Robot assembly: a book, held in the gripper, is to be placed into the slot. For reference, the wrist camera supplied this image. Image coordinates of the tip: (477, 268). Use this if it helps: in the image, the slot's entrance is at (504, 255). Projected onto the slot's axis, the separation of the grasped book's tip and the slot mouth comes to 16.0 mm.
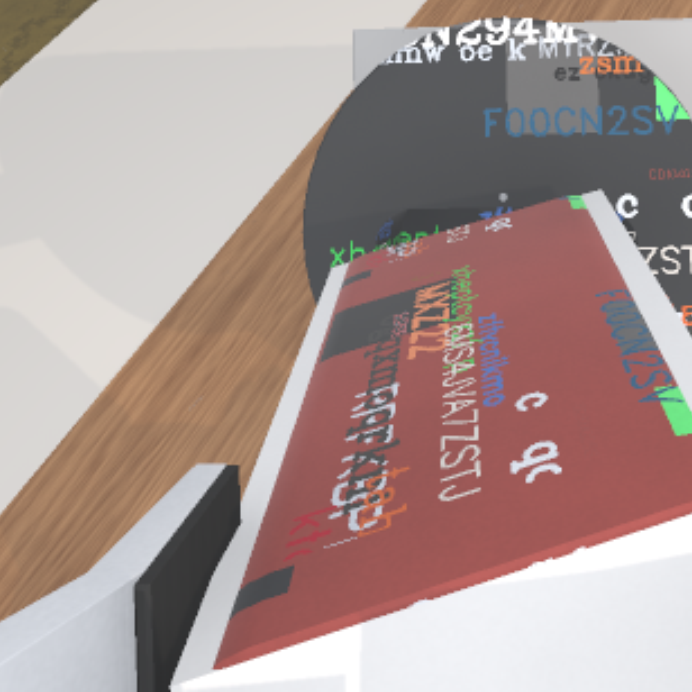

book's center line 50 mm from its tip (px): (484, 366)
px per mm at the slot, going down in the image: 3.9
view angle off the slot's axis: 16 deg
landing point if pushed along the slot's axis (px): (491, 255)
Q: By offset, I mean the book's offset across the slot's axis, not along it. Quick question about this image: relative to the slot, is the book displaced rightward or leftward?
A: It's displaced leftward.
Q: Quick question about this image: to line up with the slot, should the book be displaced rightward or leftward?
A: It should be displaced rightward.
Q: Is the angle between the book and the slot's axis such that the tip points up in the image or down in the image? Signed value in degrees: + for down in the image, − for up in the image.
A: -8
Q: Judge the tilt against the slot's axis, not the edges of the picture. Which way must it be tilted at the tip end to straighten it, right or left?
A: right
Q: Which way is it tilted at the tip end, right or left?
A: left
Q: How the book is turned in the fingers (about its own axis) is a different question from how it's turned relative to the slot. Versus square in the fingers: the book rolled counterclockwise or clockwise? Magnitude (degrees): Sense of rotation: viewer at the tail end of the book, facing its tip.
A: counterclockwise, 13 deg
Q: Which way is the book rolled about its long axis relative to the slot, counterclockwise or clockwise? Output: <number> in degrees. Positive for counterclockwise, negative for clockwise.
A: 13
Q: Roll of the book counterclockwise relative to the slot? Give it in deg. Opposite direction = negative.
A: 13
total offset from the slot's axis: 3.6 mm
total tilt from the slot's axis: 16 deg
